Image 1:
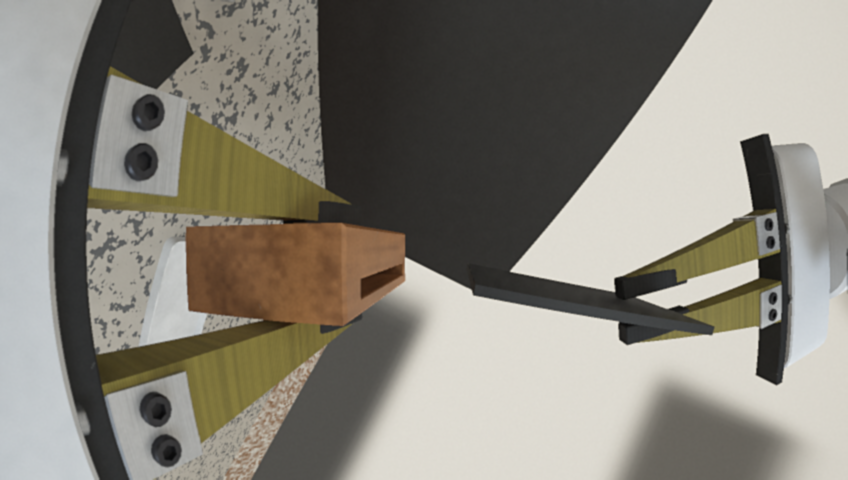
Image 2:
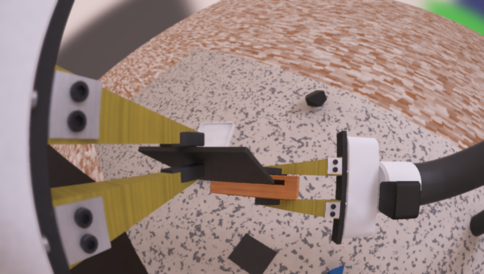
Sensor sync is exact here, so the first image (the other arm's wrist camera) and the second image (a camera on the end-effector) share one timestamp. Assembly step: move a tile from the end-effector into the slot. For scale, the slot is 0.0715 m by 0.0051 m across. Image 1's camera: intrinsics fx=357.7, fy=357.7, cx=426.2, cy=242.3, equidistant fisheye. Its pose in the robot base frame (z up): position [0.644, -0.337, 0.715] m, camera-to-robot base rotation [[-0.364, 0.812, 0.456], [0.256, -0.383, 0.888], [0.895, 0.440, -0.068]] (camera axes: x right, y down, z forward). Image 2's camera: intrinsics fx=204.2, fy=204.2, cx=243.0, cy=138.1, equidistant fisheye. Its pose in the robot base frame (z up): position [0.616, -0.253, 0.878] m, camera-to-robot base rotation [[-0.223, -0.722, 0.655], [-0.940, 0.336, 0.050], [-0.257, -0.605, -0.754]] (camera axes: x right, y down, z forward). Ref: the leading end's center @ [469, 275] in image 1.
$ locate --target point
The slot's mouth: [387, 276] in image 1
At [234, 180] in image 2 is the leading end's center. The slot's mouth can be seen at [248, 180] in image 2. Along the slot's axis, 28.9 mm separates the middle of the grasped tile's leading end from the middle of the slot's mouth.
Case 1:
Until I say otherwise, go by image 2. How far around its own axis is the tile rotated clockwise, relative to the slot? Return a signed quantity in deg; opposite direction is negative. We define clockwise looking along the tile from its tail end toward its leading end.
-1.3
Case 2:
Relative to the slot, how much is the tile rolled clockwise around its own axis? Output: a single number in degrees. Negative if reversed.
-1.3
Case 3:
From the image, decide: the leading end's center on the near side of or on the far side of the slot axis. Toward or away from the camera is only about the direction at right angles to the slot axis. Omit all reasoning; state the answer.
Far side
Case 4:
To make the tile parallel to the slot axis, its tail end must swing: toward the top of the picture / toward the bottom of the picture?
Down
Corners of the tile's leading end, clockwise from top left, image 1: [467, 263], [474, 284], [472, 295], [466, 269]
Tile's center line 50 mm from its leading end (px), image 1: [596, 299]
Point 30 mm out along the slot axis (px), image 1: [472, 276]
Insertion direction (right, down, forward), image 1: [-1.00, 0.00, 0.09]
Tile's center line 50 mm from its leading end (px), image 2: [209, 165]
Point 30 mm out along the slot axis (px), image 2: [238, 180]
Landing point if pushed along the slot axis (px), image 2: [244, 180]
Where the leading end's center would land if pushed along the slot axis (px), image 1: [390, 274]
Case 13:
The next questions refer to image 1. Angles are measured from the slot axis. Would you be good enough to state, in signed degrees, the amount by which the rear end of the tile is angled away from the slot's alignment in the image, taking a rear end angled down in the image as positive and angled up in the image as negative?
+11.2°
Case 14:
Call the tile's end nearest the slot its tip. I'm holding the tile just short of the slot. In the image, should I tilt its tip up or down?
Down
